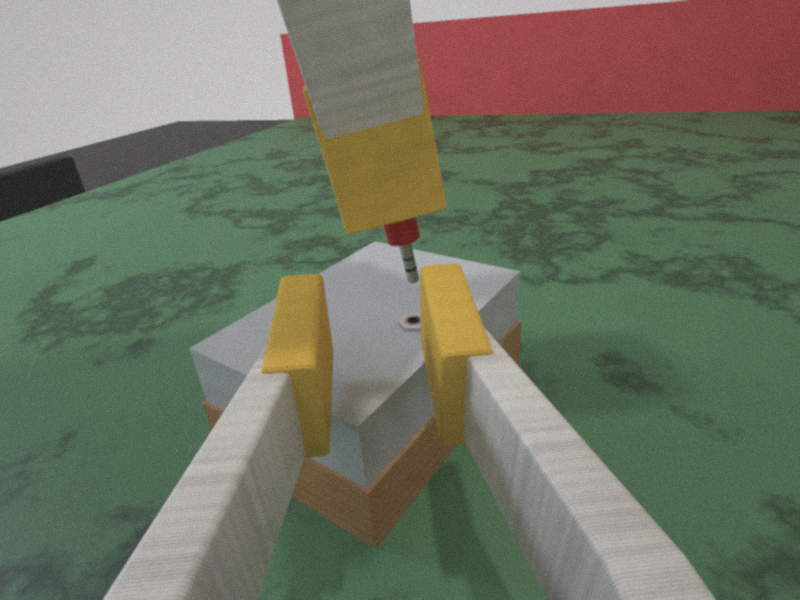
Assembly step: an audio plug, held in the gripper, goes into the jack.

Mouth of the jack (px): (413, 320)
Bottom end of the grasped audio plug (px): (414, 281)
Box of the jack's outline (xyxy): [407, 316, 420, 323]
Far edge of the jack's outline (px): (413, 316)
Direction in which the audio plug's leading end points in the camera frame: [0.22, 0.83, 0.52]
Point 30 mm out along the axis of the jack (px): (407, 227)
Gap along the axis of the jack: 13.5 mm
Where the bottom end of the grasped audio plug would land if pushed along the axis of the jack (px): (416, 321)
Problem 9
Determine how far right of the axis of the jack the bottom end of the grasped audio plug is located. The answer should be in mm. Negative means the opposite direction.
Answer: 0.9
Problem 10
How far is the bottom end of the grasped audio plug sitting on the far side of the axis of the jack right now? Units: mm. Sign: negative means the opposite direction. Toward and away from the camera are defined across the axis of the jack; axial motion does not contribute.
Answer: -0.7
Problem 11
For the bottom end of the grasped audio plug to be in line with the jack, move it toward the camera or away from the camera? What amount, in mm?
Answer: Away, 0.7 mm
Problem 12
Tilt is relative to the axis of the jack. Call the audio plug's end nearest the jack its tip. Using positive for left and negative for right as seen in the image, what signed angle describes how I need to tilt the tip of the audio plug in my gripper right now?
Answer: 8°
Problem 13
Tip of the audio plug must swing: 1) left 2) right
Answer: 1
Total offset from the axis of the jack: 1.1 mm
